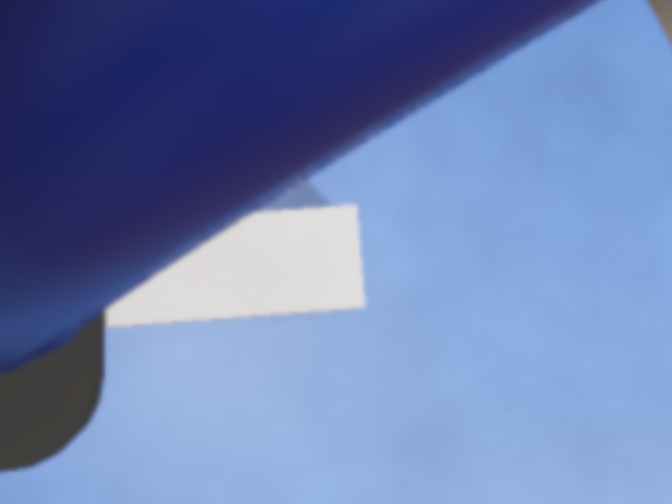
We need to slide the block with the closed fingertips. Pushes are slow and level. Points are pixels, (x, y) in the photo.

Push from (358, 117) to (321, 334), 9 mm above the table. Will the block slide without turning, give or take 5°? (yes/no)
no
